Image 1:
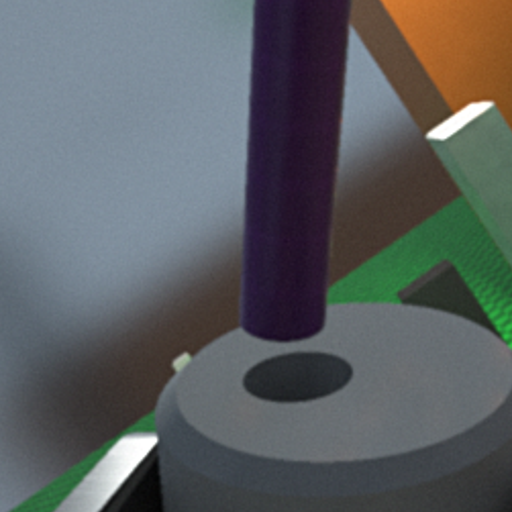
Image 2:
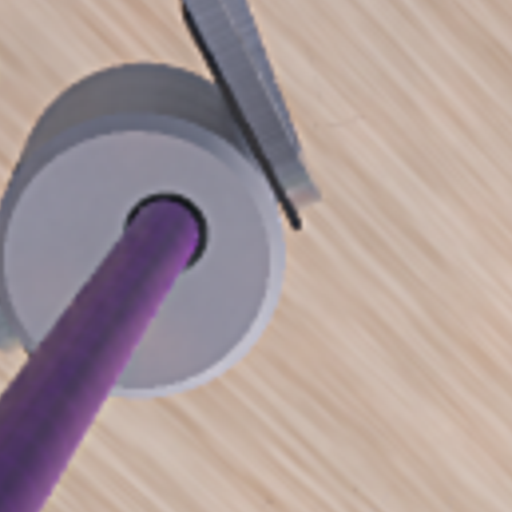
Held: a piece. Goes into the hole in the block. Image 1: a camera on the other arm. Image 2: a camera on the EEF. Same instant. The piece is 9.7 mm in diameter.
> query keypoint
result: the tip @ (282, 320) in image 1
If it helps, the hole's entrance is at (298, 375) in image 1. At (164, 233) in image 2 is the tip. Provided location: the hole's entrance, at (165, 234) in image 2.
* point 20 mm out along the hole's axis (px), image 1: (290, 217)
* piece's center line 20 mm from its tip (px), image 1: (293, 158)
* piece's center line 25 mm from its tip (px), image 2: (134, 278)
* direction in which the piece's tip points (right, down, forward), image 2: [0.18, -0.19, 0.97]
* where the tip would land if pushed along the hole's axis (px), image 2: (165, 219)
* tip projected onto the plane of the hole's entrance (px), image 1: (286, 383)

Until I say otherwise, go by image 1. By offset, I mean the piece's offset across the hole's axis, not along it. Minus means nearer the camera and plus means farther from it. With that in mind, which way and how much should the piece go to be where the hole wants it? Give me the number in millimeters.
+1.8 mm

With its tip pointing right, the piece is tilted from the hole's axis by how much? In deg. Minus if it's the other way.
-6

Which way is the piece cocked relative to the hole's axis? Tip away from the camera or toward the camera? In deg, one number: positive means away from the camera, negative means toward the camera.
6

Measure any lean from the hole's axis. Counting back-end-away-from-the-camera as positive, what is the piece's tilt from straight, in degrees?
-6 degrees
